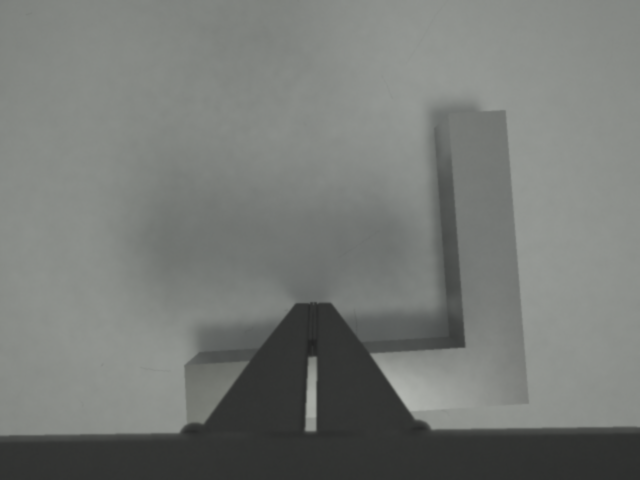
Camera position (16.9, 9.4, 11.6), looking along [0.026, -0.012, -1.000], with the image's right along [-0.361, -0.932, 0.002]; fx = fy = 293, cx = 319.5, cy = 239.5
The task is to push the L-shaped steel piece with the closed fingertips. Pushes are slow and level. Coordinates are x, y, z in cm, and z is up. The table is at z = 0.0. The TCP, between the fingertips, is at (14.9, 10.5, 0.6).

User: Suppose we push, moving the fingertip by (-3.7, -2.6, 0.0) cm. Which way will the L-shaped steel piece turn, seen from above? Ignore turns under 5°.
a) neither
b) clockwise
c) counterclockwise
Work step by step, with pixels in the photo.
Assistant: The push goes from (313, 309) to (414, 376).
In the photo, it goes mostly right.
The center of mass is at (404, 315).
The push's line passes below the center of mass.
Pushing right, below the center of mass, turns it counterclockwise.
Answer: c
